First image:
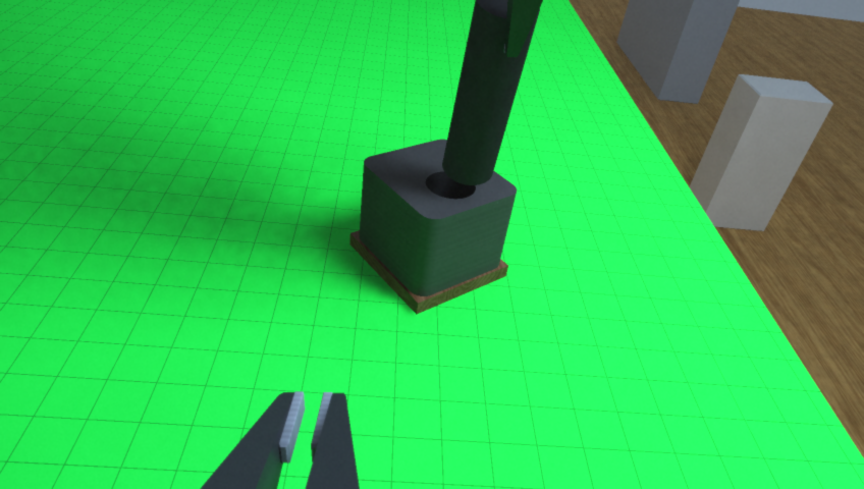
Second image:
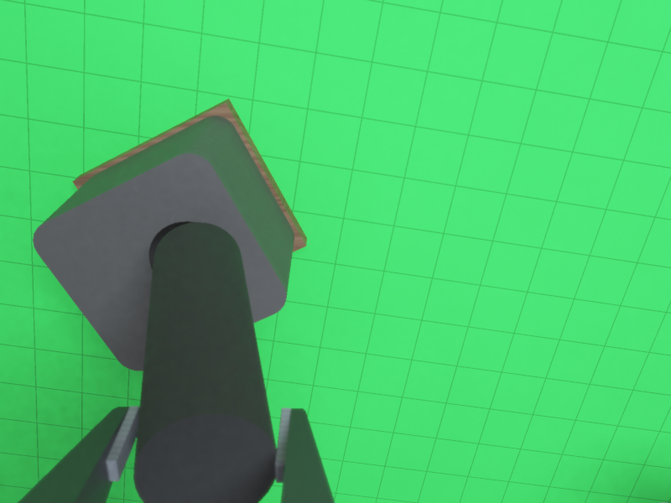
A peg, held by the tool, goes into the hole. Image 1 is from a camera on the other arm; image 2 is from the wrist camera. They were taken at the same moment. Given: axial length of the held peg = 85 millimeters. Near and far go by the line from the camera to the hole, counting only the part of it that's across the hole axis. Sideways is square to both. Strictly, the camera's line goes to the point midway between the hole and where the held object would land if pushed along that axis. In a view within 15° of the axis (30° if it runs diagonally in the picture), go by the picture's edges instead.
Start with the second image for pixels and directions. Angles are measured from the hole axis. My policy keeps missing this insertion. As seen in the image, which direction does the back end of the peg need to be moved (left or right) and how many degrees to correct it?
Left, 11 degrees
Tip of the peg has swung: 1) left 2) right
1
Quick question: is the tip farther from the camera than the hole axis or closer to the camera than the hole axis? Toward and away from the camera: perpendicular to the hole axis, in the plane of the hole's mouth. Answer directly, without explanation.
closer
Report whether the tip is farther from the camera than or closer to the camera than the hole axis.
closer
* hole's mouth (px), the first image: (450, 184)
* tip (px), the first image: (467, 167)
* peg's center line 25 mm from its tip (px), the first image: (477, 126)
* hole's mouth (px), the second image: (190, 259)
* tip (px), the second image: (198, 262)
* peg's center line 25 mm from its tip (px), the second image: (200, 304)
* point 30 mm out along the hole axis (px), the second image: (168, 306)
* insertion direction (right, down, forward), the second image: [0.00, -0.41, 0.91]
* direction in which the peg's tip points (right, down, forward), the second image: [-0.20, -0.42, 0.88]
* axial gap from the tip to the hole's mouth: 14 mm
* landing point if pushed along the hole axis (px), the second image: (206, 243)
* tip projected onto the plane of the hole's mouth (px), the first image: (463, 190)
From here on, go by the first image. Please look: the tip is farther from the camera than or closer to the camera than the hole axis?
closer
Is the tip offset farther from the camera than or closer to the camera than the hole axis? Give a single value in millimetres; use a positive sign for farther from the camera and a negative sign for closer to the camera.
-4
